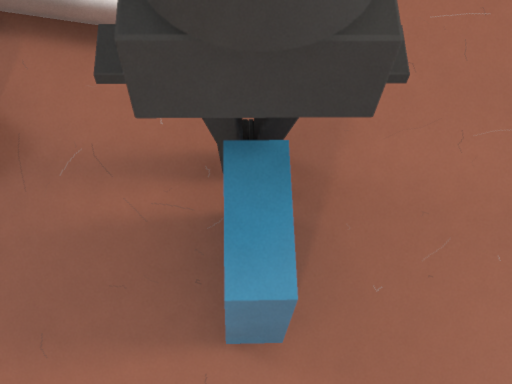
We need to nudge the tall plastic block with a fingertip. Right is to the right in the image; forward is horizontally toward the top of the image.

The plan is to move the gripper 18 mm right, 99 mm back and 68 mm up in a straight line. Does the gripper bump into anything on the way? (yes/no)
yes
